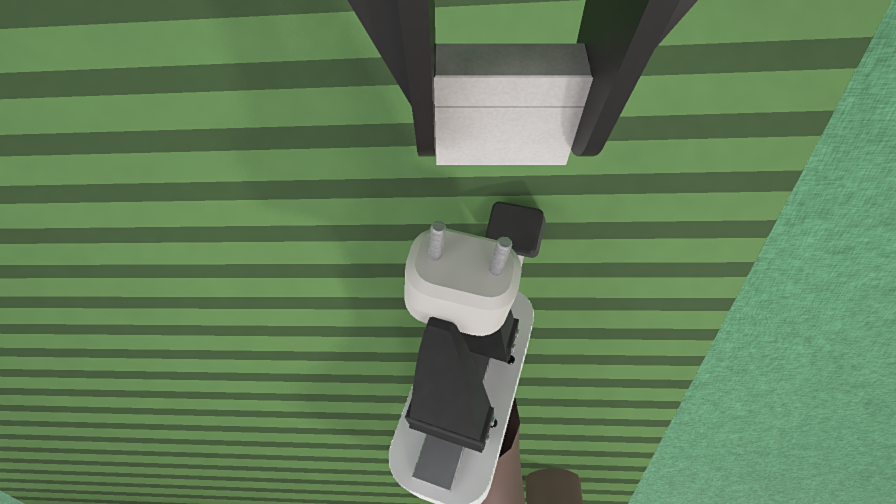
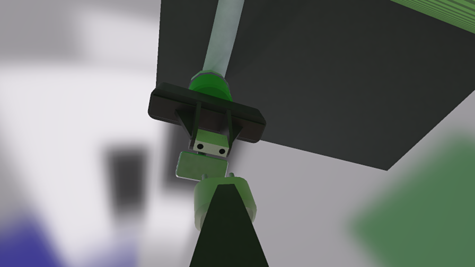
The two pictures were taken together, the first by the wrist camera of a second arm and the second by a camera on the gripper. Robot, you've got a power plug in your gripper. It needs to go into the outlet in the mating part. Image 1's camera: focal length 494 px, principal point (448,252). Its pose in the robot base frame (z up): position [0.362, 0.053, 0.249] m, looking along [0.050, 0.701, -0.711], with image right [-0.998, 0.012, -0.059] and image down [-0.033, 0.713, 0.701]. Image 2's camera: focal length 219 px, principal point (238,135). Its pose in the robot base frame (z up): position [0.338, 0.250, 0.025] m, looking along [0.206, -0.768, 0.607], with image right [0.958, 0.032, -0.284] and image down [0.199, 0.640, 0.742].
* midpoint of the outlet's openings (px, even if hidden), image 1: (500,148)
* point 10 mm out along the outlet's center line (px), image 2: (211,155)
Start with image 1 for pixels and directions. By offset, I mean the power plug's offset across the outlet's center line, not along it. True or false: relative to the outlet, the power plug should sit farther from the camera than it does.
True
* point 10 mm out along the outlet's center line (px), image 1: (496,177)
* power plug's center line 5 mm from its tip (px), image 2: (218,179)
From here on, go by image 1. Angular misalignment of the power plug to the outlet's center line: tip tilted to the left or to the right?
right
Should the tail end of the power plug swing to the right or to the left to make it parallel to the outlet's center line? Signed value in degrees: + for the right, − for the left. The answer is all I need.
5
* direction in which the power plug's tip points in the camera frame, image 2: [-0.20, -0.47, 0.86]
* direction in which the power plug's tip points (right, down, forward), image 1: [0.09, -0.52, -0.85]
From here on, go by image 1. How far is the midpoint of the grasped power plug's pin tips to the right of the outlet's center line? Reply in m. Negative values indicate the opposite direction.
-0.0048
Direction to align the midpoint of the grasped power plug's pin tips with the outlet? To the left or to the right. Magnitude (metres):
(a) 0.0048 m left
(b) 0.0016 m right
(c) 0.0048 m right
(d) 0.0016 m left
c
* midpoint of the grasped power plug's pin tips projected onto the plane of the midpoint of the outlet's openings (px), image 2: (216,152)
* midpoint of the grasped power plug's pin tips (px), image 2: (218,175)
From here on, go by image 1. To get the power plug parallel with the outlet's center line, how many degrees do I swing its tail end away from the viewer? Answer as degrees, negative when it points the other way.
2
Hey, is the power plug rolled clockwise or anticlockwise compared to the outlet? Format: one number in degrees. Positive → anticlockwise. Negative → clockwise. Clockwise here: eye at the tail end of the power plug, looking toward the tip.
13
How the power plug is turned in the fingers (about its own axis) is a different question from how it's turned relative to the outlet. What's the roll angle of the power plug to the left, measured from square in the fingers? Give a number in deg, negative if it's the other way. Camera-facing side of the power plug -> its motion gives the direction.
-6
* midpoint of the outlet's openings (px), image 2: (211,149)
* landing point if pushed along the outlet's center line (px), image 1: (477,157)
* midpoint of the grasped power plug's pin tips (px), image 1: (471,234)
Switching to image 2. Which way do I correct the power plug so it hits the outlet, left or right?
left
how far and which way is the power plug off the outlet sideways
4.1 mm right
